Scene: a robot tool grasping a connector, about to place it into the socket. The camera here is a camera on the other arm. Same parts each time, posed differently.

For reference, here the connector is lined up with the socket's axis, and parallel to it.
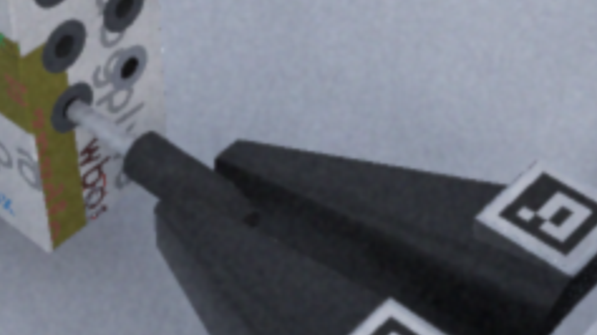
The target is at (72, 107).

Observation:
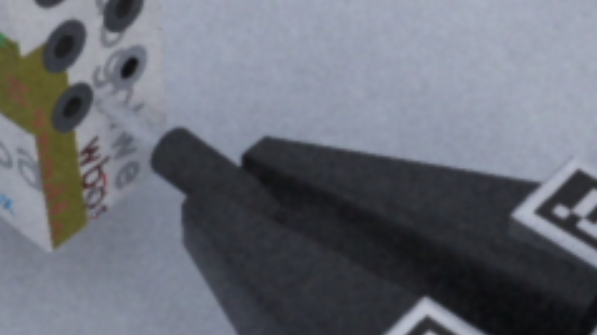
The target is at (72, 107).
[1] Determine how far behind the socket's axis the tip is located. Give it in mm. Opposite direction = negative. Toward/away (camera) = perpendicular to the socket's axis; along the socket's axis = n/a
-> 0.6
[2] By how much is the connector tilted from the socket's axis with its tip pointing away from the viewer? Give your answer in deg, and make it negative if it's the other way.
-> 2
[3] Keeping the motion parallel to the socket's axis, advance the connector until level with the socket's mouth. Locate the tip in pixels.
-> (86, 90)

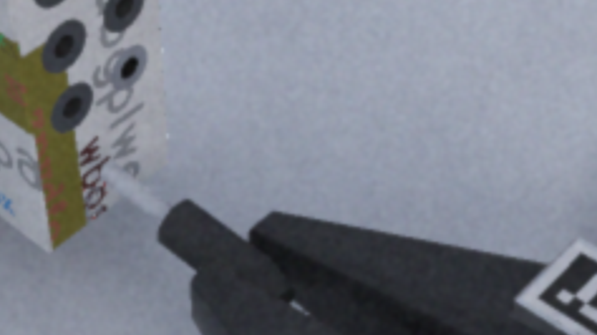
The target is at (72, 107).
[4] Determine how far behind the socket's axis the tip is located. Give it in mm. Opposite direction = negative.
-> 4.9
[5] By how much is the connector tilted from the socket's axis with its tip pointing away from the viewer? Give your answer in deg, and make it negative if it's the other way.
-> -2
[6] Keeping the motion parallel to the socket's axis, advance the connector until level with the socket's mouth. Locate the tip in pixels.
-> (66, 142)

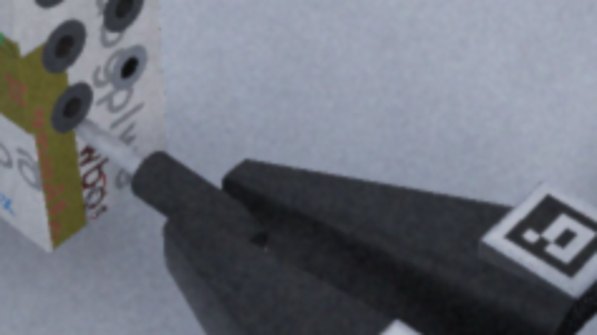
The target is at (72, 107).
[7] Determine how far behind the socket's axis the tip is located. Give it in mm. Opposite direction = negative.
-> 3.6
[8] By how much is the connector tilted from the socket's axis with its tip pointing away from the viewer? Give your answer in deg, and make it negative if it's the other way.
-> 0
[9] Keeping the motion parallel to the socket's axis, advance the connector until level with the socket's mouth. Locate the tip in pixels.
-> (75, 122)

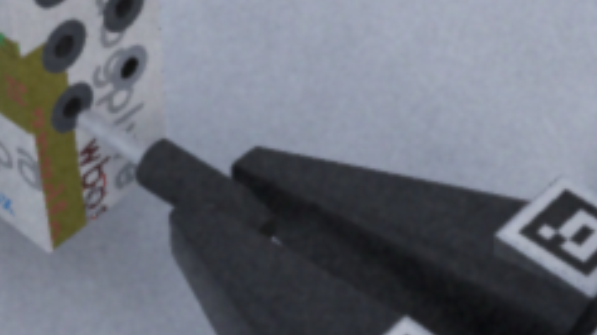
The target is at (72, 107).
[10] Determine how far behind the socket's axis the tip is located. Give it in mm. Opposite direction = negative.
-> -1.7
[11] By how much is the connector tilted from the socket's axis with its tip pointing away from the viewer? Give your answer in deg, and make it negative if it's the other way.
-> 0
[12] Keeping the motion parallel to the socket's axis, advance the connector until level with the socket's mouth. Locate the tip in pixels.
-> (66, 106)

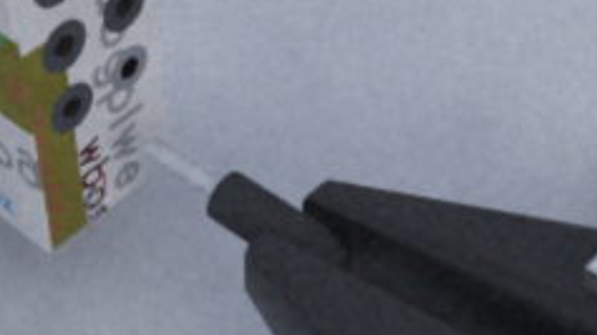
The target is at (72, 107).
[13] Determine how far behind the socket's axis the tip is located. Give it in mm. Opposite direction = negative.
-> 2.1
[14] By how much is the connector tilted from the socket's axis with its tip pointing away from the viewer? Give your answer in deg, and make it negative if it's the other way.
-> -2
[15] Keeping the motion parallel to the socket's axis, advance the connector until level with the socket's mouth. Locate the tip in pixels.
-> (83, 101)

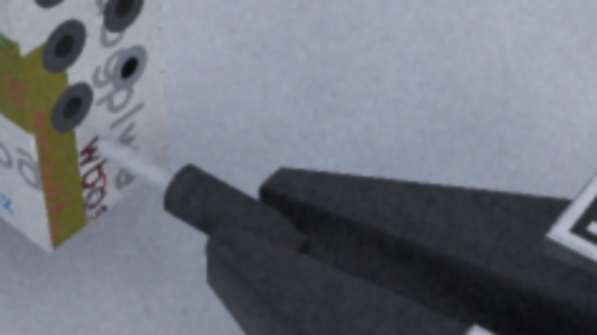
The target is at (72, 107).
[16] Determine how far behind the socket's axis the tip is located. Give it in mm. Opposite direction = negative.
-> -1.4
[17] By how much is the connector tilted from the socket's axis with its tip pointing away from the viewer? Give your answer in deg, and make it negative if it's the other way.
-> -3
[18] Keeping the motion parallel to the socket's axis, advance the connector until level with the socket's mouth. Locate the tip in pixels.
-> (61, 116)

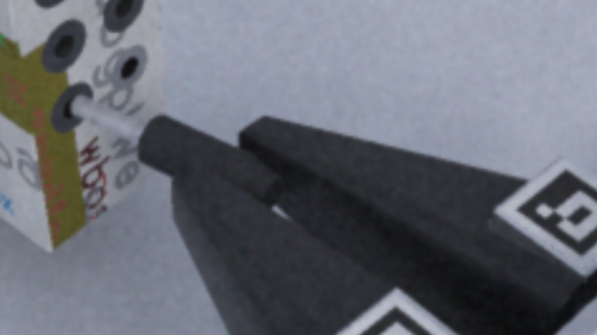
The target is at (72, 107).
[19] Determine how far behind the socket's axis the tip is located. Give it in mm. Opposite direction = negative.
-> -1.2
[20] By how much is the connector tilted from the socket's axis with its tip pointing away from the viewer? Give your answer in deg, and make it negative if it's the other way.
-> -1
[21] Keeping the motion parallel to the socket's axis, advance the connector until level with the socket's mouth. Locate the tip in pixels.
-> (71, 101)
